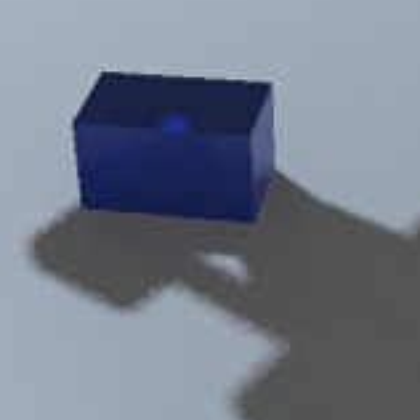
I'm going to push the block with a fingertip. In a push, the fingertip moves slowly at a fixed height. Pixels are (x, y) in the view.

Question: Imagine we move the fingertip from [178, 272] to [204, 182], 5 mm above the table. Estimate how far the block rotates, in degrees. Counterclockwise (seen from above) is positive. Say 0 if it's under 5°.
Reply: 31
